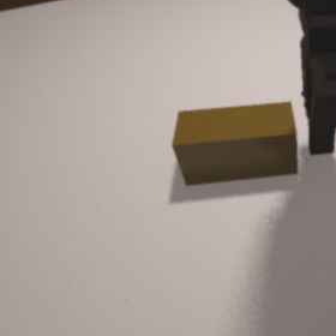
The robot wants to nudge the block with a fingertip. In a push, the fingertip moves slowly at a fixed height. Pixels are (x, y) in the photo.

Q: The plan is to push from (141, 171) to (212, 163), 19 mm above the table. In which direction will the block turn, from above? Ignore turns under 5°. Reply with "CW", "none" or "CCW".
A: CCW

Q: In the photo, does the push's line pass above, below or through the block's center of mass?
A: Below it

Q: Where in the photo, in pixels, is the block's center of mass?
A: (239, 143)

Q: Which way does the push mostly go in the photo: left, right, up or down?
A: right
